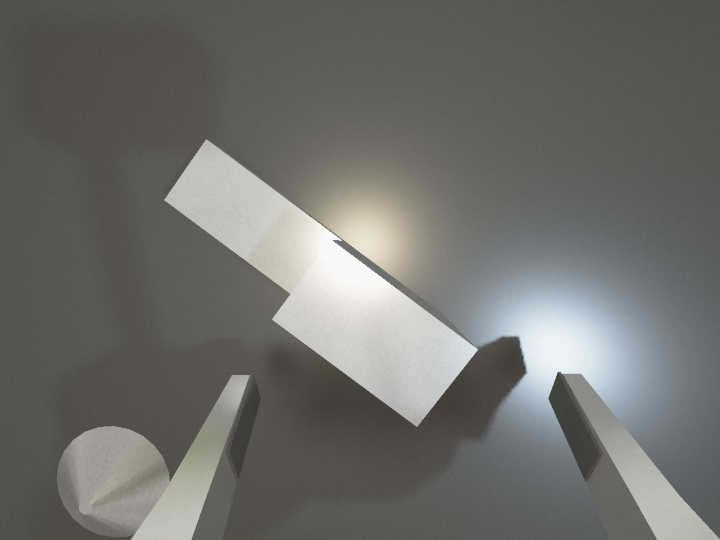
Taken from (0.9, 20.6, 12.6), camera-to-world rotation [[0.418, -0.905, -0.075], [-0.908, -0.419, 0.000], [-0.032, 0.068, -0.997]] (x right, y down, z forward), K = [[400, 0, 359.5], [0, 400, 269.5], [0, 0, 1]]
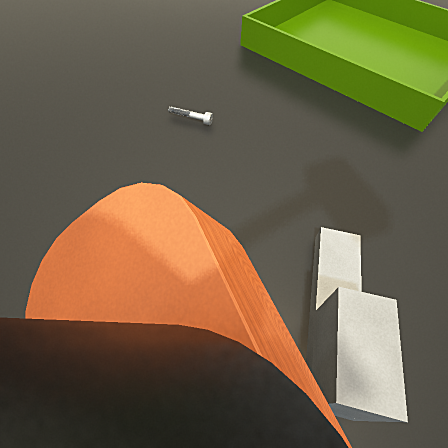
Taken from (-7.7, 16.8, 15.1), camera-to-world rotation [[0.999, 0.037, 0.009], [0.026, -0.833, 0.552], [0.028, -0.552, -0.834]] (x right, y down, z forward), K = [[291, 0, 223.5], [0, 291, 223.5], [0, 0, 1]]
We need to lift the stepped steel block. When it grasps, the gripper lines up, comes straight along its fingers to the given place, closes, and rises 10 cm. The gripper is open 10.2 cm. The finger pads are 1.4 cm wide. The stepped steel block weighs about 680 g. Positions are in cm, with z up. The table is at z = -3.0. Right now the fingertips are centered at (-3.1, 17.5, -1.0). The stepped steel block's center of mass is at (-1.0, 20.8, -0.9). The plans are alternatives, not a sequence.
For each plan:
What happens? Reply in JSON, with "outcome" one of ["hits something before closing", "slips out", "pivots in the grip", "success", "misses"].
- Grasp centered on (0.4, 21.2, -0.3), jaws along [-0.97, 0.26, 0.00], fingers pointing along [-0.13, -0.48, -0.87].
{"outcome": "success"}
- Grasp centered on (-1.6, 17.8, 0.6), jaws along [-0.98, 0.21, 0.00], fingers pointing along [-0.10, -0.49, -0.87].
{"outcome": "success"}
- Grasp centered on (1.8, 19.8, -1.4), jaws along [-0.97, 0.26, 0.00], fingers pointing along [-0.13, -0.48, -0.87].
{"outcome": "success"}
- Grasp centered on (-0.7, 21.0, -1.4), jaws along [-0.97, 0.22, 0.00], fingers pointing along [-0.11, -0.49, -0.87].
{"outcome": "success"}
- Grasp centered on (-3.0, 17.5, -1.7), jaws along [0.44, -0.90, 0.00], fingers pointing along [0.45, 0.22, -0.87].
{"outcome": "slips out"}
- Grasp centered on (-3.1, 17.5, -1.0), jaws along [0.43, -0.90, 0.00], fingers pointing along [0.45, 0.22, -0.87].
{"outcome": "slips out"}
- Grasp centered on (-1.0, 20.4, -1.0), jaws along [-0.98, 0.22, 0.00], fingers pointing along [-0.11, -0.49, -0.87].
{"outcome": "success"}
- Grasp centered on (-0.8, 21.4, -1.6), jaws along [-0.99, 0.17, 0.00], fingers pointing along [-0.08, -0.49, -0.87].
{"outcome": "success"}
